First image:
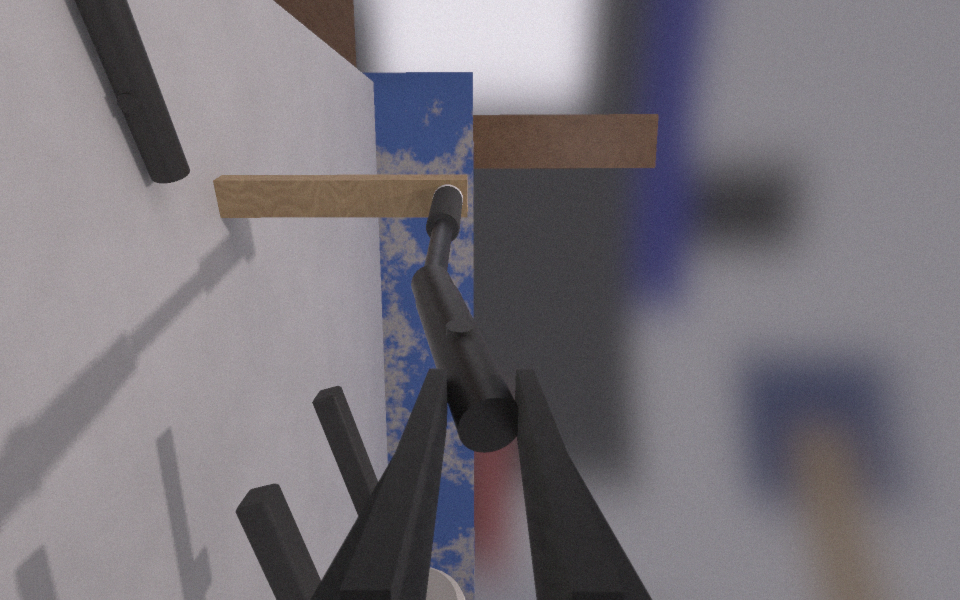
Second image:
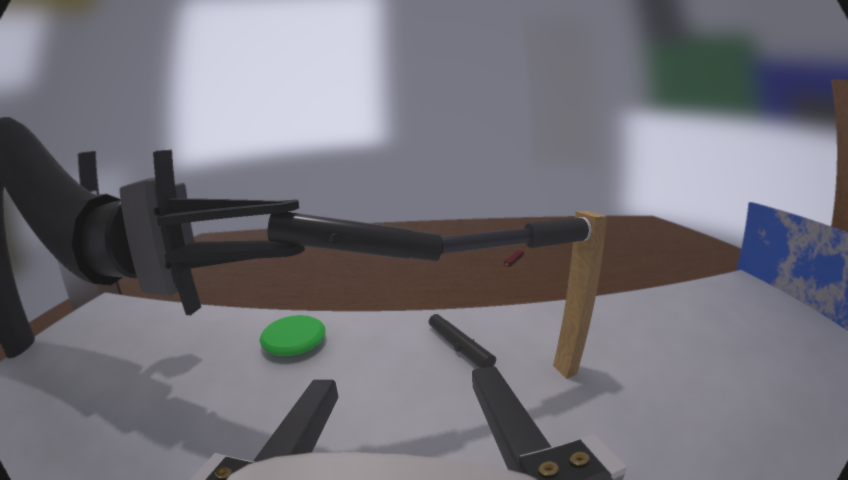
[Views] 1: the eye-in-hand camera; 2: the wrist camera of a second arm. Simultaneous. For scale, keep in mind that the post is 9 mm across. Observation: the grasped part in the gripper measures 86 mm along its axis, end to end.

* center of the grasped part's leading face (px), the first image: (431, 283)
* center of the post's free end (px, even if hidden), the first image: (433, 278)
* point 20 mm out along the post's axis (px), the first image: (429, 303)
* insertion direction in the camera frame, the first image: [0.01, -0.44, 0.90]
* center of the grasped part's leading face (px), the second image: (437, 248)
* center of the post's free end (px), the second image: (440, 245)
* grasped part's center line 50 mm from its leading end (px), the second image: (341, 235)
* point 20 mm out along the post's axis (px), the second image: (403, 249)
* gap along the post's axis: 1.8 mm
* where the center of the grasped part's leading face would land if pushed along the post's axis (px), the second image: (441, 247)
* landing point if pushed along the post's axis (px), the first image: (431, 280)
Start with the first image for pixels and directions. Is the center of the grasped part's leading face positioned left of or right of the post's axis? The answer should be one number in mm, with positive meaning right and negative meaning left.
-0.7
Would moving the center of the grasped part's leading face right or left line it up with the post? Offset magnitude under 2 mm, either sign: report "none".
none
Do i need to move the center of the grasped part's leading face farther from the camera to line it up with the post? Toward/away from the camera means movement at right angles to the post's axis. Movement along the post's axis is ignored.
no
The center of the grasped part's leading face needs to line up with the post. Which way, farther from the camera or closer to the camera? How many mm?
closer, 1.1 mm
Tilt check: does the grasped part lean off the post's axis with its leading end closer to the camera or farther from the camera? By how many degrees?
farther, 4°
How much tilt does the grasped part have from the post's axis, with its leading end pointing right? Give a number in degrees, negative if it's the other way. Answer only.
-13
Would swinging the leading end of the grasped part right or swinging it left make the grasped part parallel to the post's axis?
right
